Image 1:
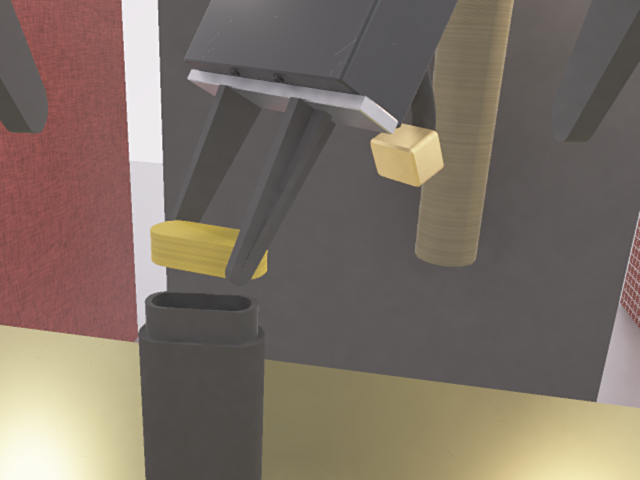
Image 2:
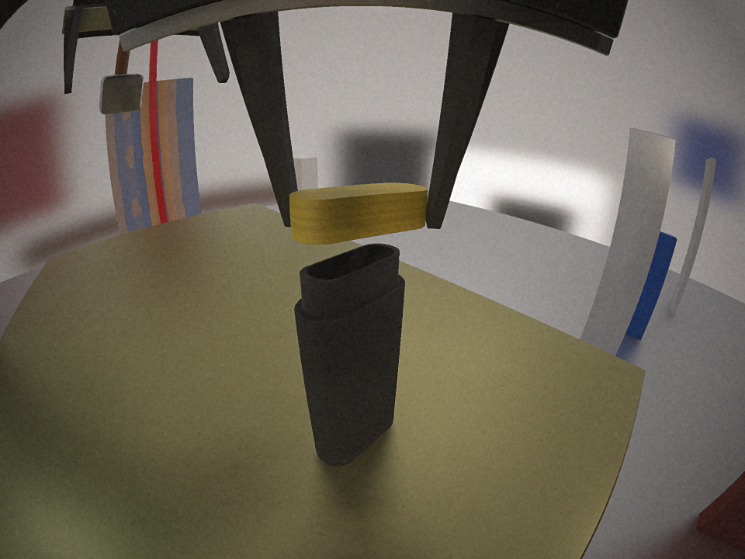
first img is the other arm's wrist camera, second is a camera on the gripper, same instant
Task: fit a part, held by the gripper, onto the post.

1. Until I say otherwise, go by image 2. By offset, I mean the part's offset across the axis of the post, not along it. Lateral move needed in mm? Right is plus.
-4 mm
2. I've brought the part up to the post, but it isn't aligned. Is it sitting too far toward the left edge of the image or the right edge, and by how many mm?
The right edge, 4 mm
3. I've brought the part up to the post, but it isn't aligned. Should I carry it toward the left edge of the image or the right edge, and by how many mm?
The left edge, 4 mm
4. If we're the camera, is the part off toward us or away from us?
toward us
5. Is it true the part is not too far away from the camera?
Yes
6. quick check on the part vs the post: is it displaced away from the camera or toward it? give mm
toward the camera, 6 mm
